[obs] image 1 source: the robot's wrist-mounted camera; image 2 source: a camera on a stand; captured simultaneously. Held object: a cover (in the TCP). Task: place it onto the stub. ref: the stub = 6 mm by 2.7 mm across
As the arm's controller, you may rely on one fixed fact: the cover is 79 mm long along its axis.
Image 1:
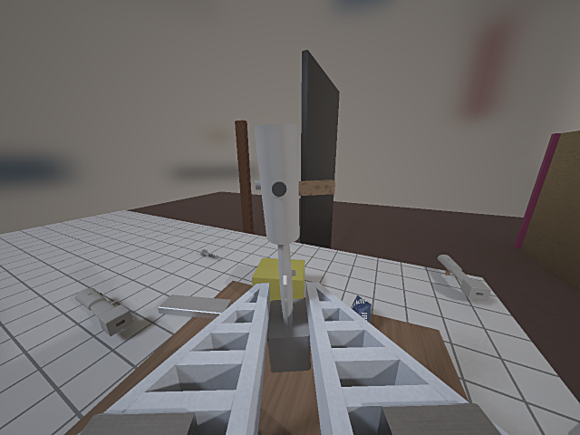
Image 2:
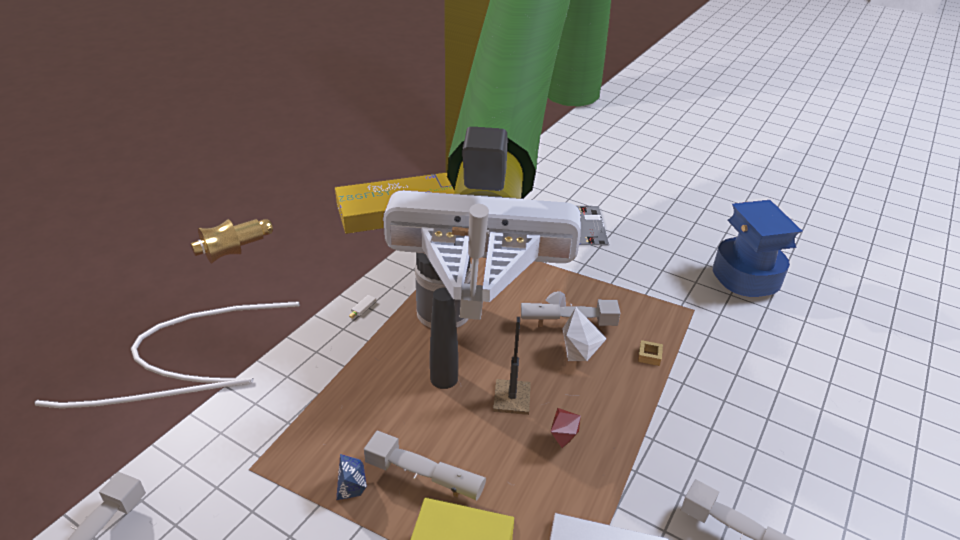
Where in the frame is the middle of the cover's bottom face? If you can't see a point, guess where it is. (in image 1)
[290, 348]
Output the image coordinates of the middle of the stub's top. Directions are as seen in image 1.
[208, 354]
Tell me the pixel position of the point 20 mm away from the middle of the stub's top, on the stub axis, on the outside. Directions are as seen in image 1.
[202, 313]
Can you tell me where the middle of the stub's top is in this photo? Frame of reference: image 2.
[518, 319]
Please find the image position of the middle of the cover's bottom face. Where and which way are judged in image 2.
[471, 310]
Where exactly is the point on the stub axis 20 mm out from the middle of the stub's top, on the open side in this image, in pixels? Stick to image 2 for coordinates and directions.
[520, 296]
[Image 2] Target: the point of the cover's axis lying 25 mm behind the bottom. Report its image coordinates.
[473, 281]
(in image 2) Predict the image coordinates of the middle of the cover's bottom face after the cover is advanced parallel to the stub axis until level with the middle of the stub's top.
[471, 314]
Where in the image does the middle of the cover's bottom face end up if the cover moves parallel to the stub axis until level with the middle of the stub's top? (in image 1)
[290, 355]
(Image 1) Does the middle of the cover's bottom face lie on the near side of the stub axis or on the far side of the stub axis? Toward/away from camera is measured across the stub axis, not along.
near side
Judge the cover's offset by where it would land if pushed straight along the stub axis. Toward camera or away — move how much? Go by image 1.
9.0 mm away from the camera.
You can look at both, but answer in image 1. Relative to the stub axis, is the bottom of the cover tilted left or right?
right
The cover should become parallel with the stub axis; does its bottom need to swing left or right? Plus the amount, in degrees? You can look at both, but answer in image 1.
3° left
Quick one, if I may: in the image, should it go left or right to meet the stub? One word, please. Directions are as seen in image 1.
left
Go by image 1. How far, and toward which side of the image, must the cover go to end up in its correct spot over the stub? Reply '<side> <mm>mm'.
left 31.0mm
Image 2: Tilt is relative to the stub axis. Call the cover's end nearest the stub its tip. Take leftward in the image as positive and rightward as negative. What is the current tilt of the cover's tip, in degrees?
2°
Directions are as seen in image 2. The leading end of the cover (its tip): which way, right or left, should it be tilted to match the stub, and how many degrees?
Right, 2°
